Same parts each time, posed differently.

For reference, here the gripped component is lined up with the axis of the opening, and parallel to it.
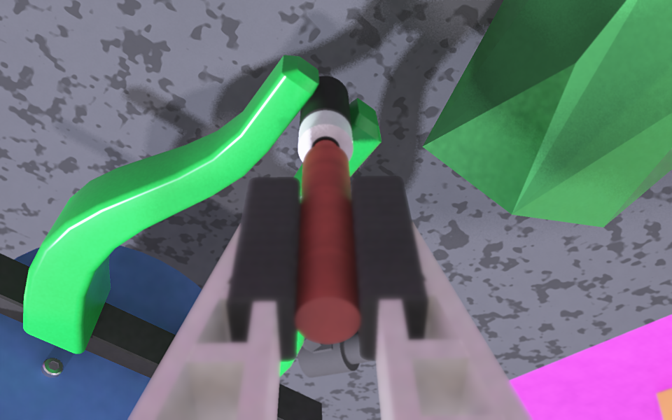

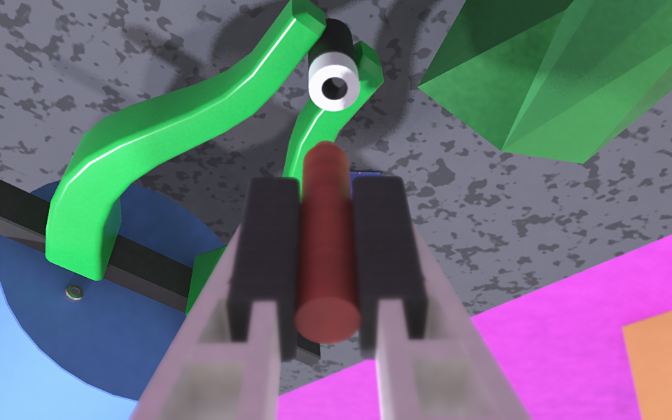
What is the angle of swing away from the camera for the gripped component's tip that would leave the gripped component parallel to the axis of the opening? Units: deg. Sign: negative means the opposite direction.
-6
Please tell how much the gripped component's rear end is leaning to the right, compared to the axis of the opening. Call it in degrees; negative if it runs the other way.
-1
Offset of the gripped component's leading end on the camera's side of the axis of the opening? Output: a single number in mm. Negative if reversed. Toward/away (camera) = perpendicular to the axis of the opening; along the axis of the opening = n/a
-4
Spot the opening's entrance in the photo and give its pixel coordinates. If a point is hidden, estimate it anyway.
[334, 88]

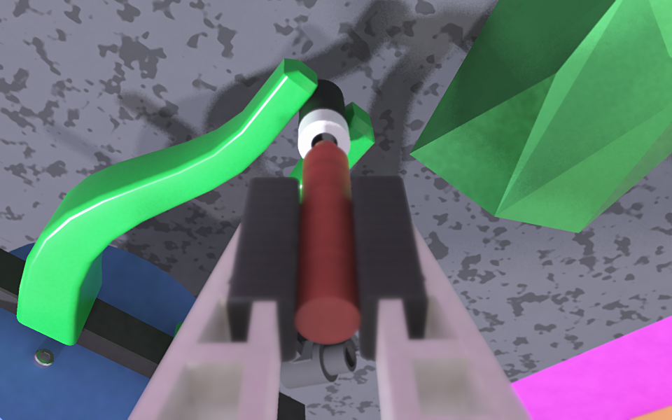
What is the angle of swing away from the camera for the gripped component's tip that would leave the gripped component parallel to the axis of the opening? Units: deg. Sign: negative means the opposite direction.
2
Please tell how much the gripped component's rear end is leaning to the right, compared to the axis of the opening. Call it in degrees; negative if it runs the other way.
-1
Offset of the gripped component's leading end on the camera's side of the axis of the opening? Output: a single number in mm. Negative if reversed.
2
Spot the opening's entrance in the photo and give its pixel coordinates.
[324, 144]
